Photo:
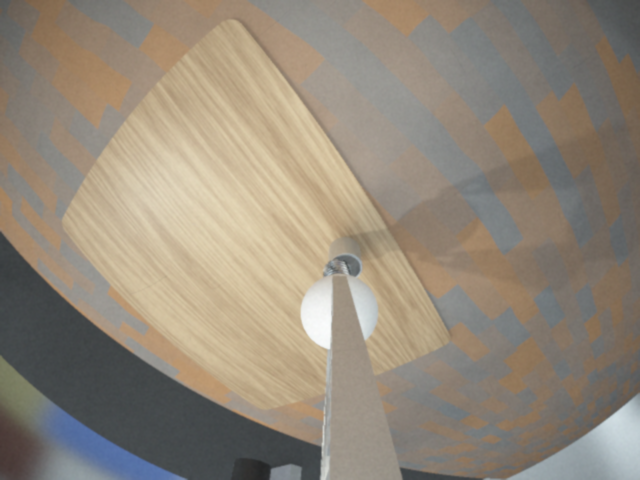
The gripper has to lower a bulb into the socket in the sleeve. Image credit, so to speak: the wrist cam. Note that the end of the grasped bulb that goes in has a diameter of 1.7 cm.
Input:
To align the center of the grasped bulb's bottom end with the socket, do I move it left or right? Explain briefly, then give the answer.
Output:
Leading end at (337, 270), socket at (345, 268)
Gap along the axis ≈ 2.2 mm
Pushed straight in, it lands at (337, 268)
Its miss has a component of 8.3 px left
Scale that way ≈ 1.66 px/mm
Offset = 8.3 / 1.66 = 5.0 mm
Answer: right
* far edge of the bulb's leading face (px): (337, 281)
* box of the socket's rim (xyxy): [330, 255, 360, 280]
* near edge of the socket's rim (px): (345, 255)
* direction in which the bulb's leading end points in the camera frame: [0.02, -0.43, 0.90]
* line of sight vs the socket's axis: 34 degrees
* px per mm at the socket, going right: 1.7
